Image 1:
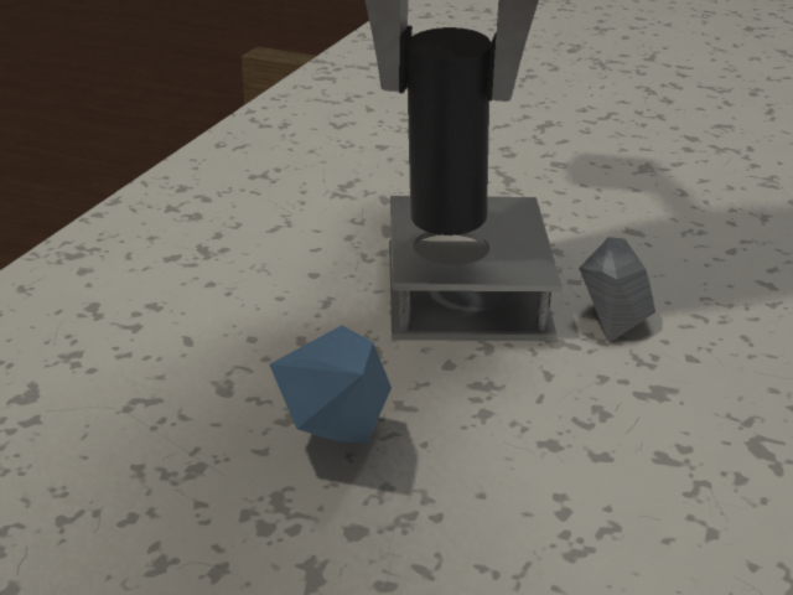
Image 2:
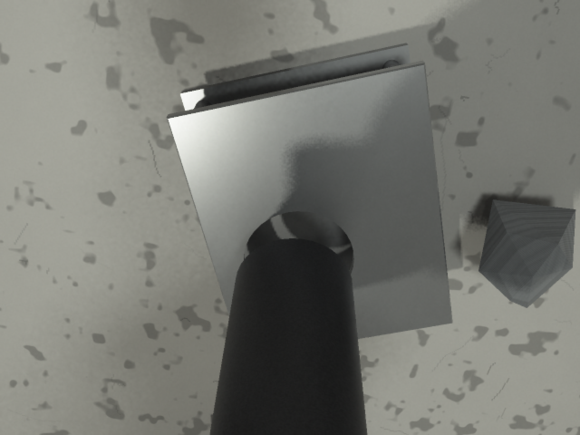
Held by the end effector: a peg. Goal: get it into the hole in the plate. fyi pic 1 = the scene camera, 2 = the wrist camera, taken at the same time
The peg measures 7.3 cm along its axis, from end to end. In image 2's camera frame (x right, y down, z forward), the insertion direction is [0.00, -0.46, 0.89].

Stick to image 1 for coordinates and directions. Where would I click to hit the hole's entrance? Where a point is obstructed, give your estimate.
[451, 246]

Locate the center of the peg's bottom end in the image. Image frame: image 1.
[448, 215]

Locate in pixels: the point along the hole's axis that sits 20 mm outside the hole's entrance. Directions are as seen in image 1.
[453, 202]

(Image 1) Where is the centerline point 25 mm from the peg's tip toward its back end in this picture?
[448, 160]

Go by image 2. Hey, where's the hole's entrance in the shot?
[298, 260]

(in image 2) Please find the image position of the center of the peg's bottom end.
[293, 286]

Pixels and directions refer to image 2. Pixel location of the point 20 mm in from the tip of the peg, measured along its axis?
[291, 339]

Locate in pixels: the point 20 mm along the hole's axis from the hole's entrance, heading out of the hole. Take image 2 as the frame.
[300, 300]

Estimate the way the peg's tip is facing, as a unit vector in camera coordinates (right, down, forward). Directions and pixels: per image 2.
[0.03, -0.53, 0.84]

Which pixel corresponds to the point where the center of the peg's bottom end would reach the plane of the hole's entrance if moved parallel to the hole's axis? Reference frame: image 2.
[293, 260]

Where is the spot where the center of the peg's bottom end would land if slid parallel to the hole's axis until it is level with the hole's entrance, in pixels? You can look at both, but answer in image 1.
[447, 245]

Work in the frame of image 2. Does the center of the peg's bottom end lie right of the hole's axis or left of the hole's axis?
left

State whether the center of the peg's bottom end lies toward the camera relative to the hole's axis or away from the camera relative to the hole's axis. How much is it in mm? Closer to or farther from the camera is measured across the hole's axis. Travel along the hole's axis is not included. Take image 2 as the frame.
0.3 mm toward

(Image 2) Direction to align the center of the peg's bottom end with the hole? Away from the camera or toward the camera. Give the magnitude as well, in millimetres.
0.3 mm away

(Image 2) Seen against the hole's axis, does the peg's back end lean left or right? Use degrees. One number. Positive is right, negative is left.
-2

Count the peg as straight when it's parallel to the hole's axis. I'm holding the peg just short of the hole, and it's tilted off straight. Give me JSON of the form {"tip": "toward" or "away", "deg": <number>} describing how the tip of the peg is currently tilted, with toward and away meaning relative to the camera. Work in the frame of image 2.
{"tip": "toward", "deg": 5}

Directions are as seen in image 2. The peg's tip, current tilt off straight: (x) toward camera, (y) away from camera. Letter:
x

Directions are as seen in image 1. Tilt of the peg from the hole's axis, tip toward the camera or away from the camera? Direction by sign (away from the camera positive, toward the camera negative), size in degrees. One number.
5

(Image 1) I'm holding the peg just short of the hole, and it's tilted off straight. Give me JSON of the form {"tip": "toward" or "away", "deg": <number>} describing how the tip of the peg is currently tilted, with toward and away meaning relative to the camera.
{"tip": "away", "deg": 5}
